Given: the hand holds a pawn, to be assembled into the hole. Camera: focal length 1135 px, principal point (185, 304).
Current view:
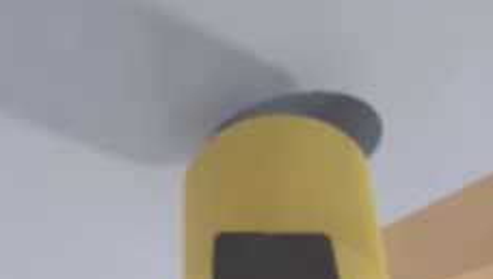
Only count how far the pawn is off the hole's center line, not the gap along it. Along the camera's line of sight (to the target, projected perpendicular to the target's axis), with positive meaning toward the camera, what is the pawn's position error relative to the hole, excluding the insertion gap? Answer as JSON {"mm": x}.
{"mm": 2.5}
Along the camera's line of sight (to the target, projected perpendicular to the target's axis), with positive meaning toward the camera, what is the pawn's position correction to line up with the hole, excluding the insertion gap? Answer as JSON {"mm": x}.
{"mm": -2.5}
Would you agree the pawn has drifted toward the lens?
Yes
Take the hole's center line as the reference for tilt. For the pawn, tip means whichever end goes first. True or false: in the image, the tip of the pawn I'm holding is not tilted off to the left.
True
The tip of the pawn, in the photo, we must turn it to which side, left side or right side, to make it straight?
left
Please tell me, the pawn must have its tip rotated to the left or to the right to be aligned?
To the left.
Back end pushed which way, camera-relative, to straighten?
Away from the camera.
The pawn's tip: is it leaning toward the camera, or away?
away
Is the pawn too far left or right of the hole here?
left
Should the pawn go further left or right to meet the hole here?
right
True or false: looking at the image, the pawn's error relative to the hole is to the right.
False
